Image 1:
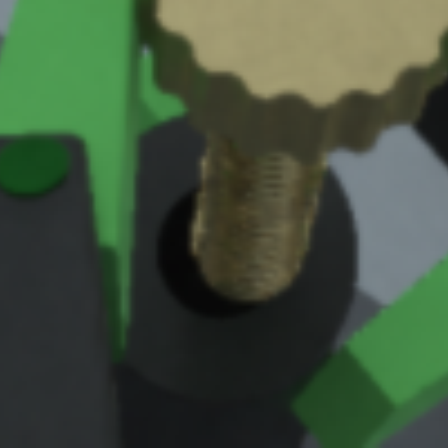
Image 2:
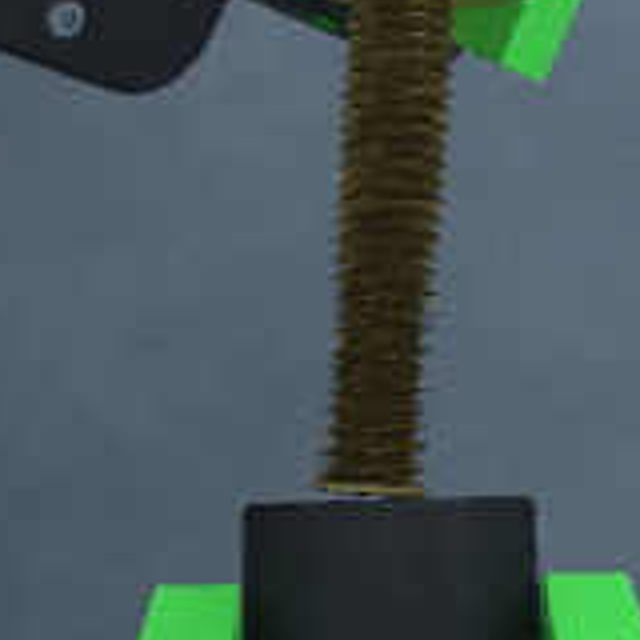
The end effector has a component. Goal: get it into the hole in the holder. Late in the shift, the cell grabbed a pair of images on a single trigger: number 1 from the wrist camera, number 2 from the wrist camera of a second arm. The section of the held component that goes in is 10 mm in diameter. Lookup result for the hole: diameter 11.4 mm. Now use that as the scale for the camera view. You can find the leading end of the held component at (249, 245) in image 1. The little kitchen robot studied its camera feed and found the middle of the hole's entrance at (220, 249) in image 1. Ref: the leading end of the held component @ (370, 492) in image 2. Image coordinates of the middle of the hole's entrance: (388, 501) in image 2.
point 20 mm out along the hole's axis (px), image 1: (237, 182)
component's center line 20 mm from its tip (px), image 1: (268, 147)
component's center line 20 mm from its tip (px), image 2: (386, 254)
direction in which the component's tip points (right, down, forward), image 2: [-0.07, 0.98, -0.19]
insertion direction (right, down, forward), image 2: [0.03, 0.96, -0.27]
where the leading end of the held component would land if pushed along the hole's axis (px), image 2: (370, 501)
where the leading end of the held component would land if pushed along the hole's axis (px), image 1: (248, 248)

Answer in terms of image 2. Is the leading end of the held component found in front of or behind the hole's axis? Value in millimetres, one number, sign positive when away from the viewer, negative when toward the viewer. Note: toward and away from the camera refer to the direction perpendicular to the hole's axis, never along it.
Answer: -1.9

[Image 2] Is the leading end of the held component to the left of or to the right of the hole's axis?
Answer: left

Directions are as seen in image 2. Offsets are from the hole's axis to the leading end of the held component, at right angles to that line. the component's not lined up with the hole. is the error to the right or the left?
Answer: to the left

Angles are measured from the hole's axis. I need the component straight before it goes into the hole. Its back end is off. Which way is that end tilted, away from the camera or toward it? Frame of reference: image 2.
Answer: Toward the camera.

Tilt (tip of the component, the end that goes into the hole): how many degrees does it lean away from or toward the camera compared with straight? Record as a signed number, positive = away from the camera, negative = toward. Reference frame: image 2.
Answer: 5°

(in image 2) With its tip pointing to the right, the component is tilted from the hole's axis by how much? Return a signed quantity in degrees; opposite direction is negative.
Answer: -6

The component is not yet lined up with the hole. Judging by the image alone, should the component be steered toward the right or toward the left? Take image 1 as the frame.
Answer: Toward the left

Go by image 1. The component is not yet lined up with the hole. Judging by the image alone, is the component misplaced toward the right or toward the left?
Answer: Toward the right
